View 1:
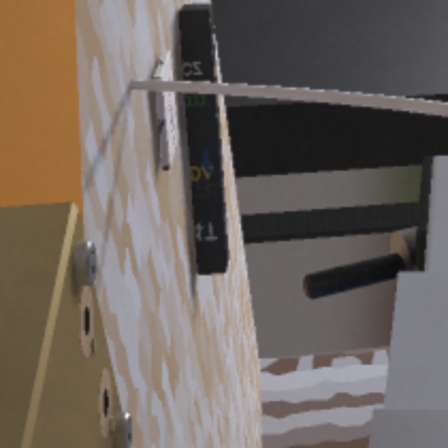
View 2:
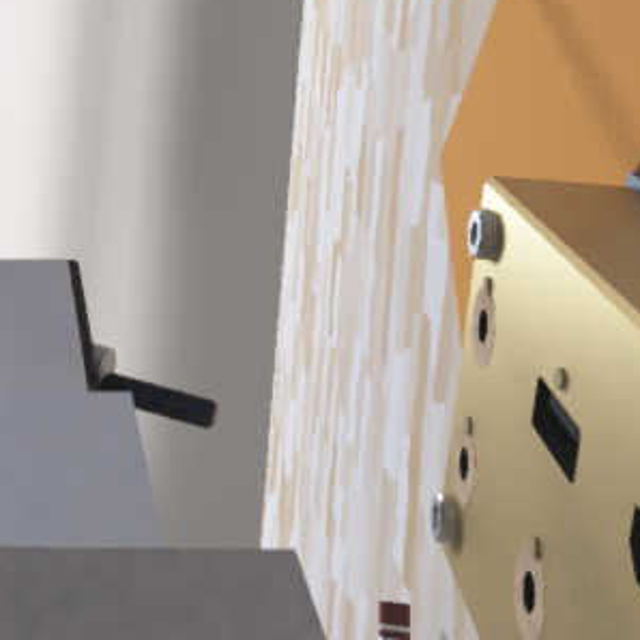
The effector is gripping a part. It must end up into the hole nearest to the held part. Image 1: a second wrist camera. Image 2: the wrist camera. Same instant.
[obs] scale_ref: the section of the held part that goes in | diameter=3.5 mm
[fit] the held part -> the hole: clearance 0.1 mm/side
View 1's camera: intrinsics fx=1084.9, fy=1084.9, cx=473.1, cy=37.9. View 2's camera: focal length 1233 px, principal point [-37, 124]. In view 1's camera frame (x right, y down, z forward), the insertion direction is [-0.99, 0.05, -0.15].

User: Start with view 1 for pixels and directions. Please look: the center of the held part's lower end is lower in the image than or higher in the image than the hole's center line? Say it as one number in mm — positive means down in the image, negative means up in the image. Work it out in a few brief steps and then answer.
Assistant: Tip at [305, 287], hole at [86, 320]
Gap along the axis ≈ 27.8 mm
Pushed straight in, it lands at [91, 306]
Its miss has a component of 14.0 px up in the image
Scale that way ≈ 7.92 px/mm
Offset = 14.0 / 7.92 = 1.8 mm
Answer: -1.8
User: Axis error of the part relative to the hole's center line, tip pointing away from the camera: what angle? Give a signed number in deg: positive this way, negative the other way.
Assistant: -13
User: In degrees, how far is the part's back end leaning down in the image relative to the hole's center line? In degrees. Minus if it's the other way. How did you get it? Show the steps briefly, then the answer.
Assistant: Tip at [305, 287]
10 mm back along its center line: [375, 270]
If it were straight, that would be at [379, 281]
The difference has a component of 11.2 px up in the image
At about 7.42 px/mm, that's 11.2 / 7.42 = 1.5 mm
Its back end leans asin(1.5 / 10) = 9° that way, so its tip points down in the image
Answer: -9
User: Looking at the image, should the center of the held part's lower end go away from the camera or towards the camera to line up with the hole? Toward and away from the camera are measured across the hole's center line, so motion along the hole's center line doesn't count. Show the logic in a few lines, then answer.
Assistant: View 1: tip at [305, 287], hole at [86, 320]
View 2: tip at [214, 415], hole at [464, 463]
Let g be the gap along the axis, d the offset away from view 1's camera, and s the offset downward in view 1
s ≈ -1.8 mm
In view 1 it looks 27.9 mm out along the axis: 0.98 g + 0.19 d = 27.9
In view 2 it looks -2.3 mm across the axis (down is positive): -0.95 d - 0.3 s = -2.3
Solving: g = 27.9 mm, d = 3.0 mm
Answer: towards
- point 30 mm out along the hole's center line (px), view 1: [322, 299]
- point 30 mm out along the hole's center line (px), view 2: [196, 433]
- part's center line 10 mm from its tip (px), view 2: [134, 393]
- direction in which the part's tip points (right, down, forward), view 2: [0.91, 0.18, -0.38]
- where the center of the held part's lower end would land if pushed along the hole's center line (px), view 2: [458, 442]
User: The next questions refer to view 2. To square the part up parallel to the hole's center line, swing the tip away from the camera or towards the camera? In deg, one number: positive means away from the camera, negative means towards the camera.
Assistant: 12
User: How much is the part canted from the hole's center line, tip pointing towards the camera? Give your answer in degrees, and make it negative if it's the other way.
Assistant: 12
